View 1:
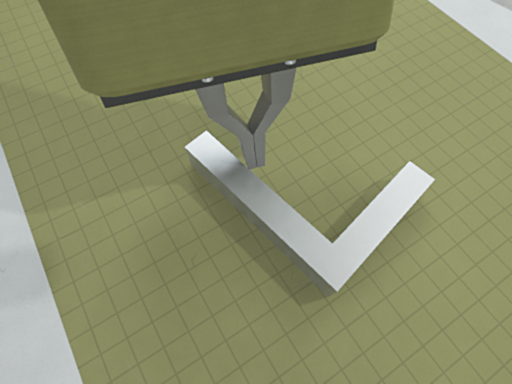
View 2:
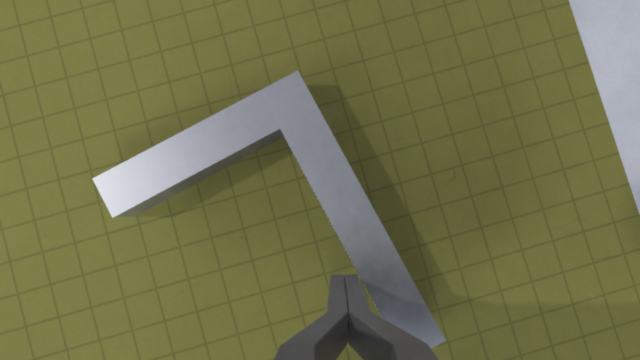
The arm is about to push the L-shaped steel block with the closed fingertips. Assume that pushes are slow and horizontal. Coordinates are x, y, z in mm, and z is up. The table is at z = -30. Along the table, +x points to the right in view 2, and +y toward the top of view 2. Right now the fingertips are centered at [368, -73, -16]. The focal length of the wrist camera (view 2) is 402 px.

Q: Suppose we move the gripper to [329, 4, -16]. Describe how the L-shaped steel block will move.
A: It slides along with almost no turn.

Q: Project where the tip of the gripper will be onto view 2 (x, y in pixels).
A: [236, 77]

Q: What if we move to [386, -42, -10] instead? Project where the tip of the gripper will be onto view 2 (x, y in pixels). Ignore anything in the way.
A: [395, 203]
